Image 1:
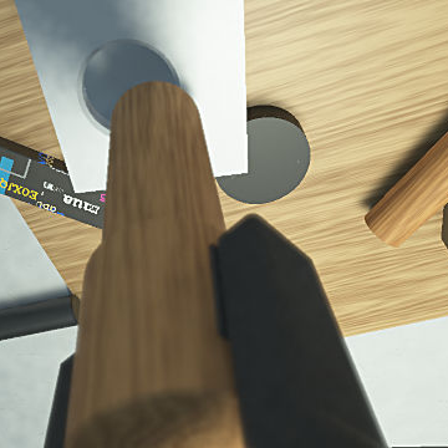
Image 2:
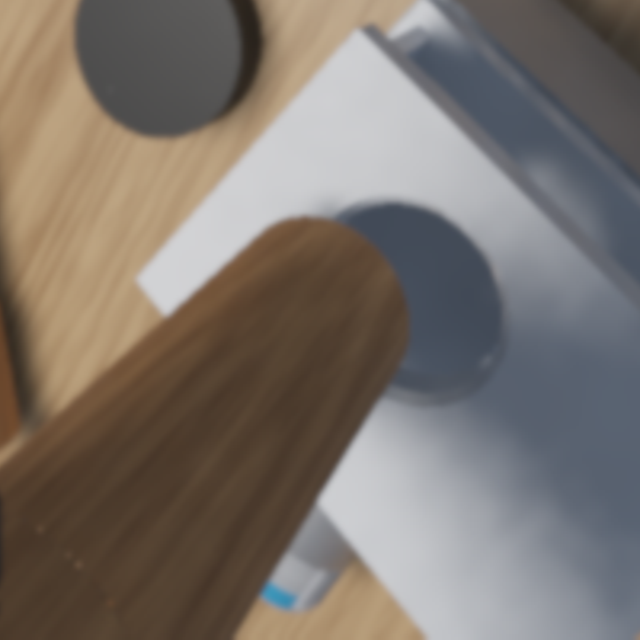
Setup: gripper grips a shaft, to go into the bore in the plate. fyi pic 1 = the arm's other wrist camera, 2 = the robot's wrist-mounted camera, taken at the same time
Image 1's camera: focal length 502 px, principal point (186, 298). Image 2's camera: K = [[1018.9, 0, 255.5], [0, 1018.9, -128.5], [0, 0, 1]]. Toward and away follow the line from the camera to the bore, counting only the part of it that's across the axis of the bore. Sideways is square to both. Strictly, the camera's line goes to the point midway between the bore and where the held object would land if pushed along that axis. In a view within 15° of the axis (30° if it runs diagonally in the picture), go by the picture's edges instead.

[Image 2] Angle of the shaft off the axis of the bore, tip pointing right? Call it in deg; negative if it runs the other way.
-2

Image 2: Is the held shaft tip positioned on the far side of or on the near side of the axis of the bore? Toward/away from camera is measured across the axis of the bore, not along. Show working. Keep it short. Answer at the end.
Image 2: tip at (319, 307), bore at (404, 300)
Image 1: tip at (156, 127), bore at (129, 94)
Let g be the gap along the axis, d the offset away from image 2's camera, and s the offset to the right in image 2
s ≈ -7.1 mm
In image 2 it looks 7.5 mm out along the axis: 0.49 g + 0.87 d + 0.05 s = 7.5
In image 1 it looks 7.0 mm out along the axis: 0.4 g - 0.3 d - 0.86 s = 7.0
Solving: g = 6.3 mm, d = 5.5 mm
Final answer: far side

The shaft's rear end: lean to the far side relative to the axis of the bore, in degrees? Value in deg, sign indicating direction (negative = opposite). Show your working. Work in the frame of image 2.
Tip at (319, 307)
50 mm back along its center line: (87, 585)
If it were straight, that would be at (85, 555)
The difference has a component of 18.1 px to the far side
At about 9.61 px/mm, that's 18.1 / 9.61 = 1.9 mm
Its rear end leans asin(1.9 / 50) = 2° that way, so its tip points to the near side
Final answer: 2
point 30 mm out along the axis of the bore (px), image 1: (124, 154)
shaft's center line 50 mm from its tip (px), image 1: (165, 246)
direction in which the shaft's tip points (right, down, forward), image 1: [-0.08, -0.69, 0.72]
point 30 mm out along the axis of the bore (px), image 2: (313, 419)
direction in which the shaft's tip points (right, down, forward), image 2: [0.43, -0.07, 0.90]
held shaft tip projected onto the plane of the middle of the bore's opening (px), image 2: (337, 288)
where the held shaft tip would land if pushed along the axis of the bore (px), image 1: (156, 116)

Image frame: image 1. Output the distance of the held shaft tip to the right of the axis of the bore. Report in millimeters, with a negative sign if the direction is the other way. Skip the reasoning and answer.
7.2

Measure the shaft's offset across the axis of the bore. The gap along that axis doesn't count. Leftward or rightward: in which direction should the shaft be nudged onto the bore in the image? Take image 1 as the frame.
Leftward

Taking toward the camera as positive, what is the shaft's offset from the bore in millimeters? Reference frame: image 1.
-5.4 mm

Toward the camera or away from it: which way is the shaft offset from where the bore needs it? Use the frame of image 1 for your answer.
Away
